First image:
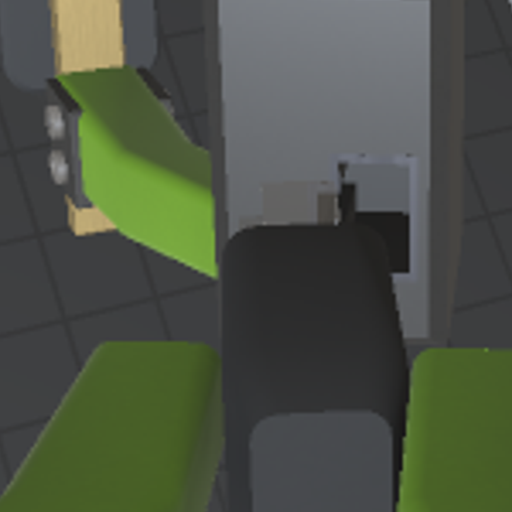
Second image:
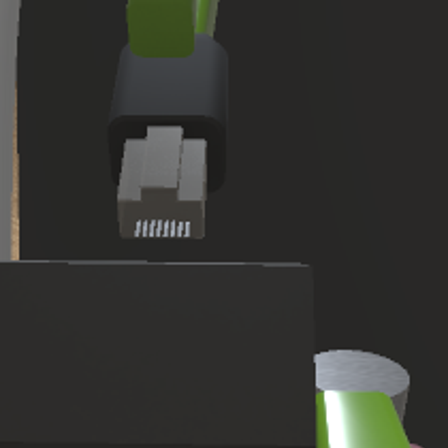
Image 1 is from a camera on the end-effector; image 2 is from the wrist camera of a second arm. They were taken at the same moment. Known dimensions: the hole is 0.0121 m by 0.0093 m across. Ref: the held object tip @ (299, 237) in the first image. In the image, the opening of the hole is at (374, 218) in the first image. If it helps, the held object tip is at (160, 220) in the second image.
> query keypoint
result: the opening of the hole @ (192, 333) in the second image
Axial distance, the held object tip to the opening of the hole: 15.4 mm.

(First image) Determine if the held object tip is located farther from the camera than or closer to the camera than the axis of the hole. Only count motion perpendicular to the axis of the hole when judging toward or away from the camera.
Closer
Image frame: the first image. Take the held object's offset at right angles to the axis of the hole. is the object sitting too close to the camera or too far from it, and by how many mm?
too close to the camera, 3 mm
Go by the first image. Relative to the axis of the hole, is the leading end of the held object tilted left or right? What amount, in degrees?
10° left
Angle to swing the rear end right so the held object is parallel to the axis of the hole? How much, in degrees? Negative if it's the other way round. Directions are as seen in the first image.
-10
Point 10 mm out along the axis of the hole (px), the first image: (363, 261)
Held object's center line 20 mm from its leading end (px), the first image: (308, 339)
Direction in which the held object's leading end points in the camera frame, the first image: [-0.14, -0.44, 0.89]
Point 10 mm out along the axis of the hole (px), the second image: (195, 275)
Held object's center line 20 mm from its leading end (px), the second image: (169, 138)
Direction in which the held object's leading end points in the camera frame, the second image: [-0.01, 0.70, -0.72]
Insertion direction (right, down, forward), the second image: [-0.02, 0.81, -0.58]
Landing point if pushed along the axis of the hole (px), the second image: (153, 308)
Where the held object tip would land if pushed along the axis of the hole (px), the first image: (320, 172)
